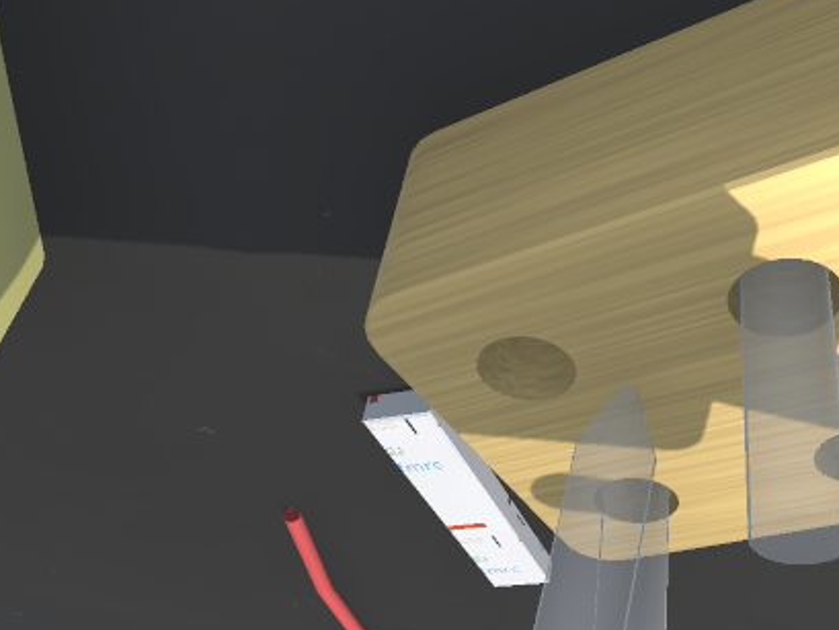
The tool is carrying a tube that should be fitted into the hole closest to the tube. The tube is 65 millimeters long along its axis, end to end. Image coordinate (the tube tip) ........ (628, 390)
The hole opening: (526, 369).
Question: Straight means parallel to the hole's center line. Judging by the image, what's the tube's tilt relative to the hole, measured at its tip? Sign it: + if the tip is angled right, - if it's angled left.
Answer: 7°

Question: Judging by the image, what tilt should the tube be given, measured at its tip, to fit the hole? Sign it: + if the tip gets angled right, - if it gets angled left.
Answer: -7°

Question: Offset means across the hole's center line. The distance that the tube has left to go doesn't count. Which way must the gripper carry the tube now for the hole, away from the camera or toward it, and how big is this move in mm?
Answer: Away from the camera, 1.5 mm.

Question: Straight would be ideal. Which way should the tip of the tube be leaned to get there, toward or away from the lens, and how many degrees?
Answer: Away from the lens, 9°
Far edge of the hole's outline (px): (525, 400)
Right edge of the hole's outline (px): (576, 374)
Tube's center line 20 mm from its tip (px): (602, 515)
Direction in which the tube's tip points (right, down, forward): [0.21, -0.86, 0.46]
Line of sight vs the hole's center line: 51°
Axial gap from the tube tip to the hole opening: 3.2 mm
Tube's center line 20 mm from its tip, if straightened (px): (621, 508)
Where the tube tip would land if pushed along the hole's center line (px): (629, 373)
